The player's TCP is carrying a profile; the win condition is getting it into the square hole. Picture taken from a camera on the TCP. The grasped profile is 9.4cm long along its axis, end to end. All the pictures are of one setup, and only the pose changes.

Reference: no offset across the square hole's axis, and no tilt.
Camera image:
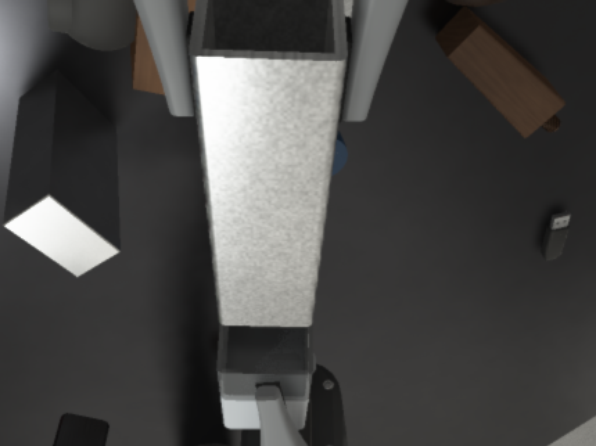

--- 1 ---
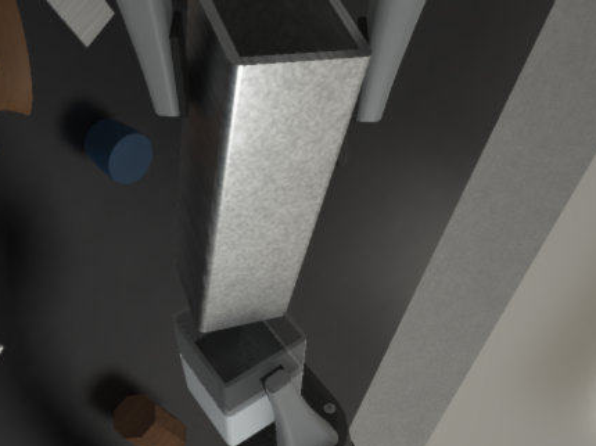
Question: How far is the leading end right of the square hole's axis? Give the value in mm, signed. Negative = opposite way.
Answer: -1.8

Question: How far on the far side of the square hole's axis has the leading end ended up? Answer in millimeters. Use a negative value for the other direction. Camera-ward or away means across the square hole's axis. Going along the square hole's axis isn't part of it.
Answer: 7.9

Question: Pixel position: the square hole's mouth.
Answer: [238, 327]

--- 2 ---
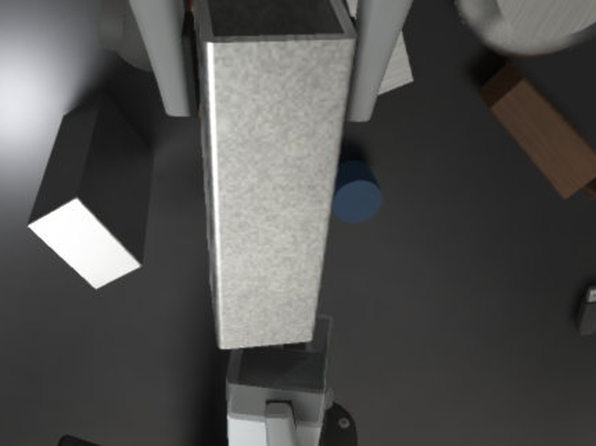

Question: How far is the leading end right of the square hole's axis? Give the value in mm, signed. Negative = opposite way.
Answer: -8.1

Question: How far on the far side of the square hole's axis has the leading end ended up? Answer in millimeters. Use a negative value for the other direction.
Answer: 0.4

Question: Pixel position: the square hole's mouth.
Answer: [282, 347]

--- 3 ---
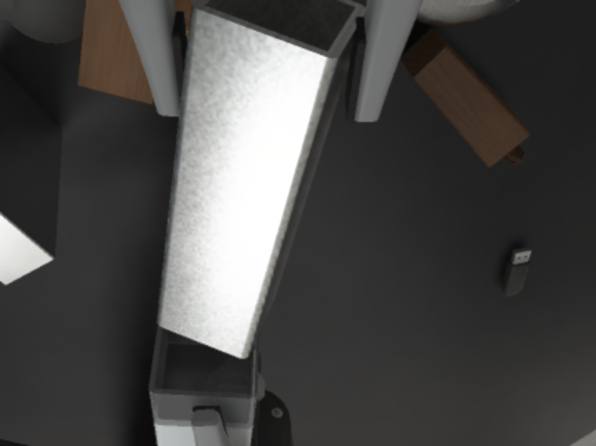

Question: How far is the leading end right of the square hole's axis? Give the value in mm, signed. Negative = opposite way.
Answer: 3.4

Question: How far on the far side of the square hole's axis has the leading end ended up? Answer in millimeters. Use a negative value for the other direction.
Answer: 5.9

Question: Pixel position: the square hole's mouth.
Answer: [207, 350]

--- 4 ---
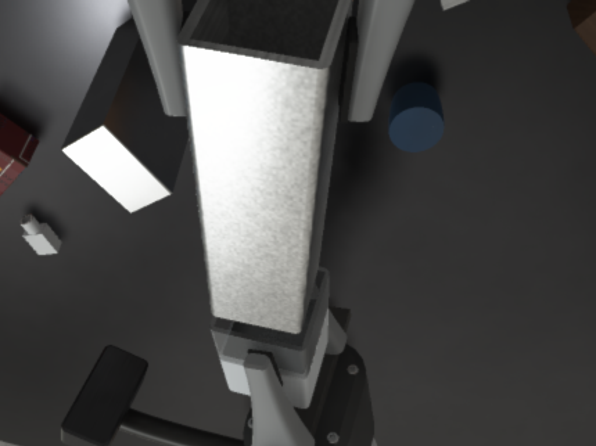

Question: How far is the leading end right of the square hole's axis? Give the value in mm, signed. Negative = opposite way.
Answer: -0.9

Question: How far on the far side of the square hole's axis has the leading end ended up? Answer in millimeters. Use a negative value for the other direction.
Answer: -2.1

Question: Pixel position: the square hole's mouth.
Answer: [270, 298]

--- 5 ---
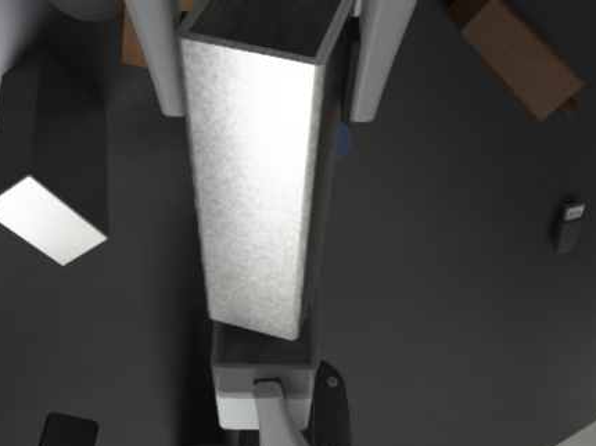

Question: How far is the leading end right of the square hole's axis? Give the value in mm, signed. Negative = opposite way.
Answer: -0.2

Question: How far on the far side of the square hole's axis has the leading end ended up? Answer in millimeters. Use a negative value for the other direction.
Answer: 6.1

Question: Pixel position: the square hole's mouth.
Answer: [265, 323]

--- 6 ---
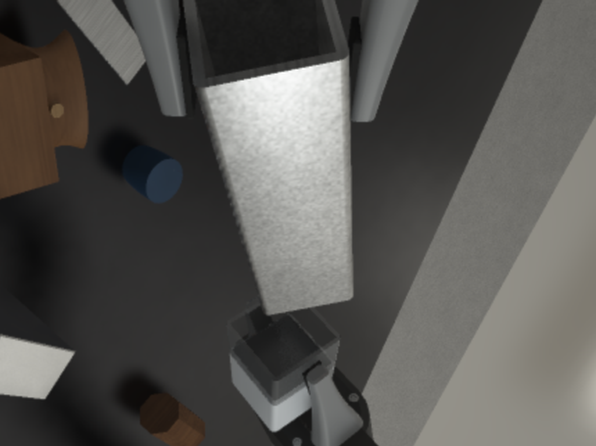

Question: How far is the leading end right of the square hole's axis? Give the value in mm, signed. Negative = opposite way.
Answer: 5.1

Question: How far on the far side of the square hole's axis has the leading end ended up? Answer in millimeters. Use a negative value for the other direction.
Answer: -5.3

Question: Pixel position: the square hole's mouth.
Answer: [283, 330]

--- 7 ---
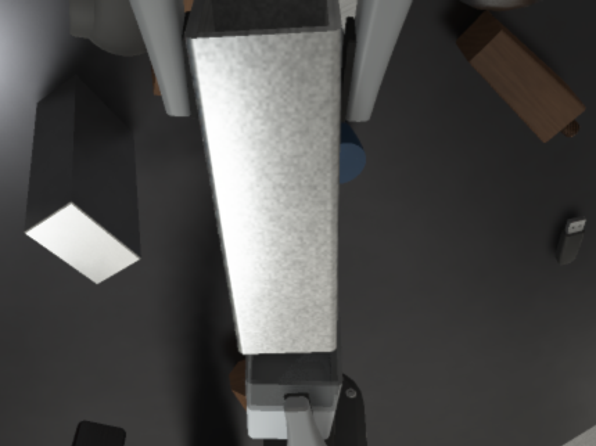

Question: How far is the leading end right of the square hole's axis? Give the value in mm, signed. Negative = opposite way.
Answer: -2.9

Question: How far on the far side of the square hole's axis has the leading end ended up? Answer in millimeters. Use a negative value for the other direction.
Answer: -7.6

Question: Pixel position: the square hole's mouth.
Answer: [294, 342]
